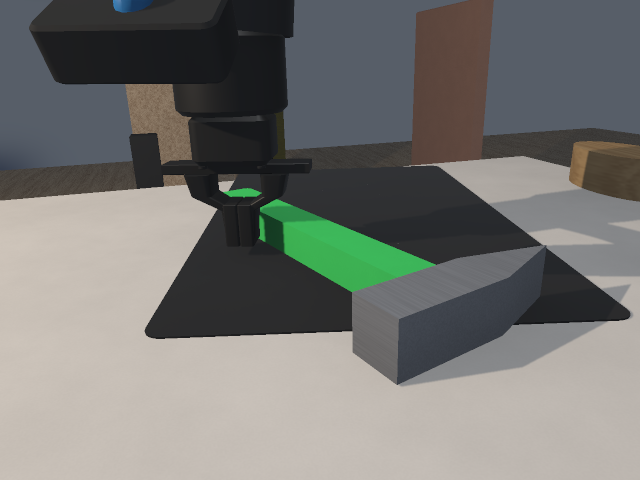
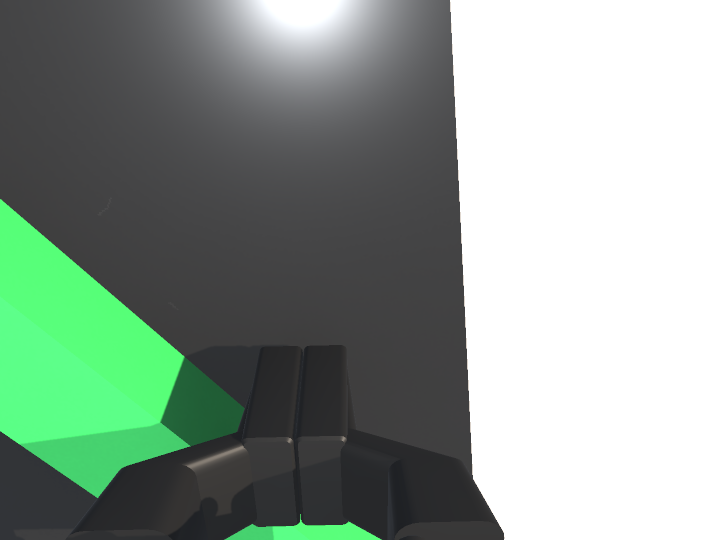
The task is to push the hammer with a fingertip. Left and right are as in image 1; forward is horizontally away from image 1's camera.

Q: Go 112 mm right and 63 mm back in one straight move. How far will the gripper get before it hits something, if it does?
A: About 7 mm
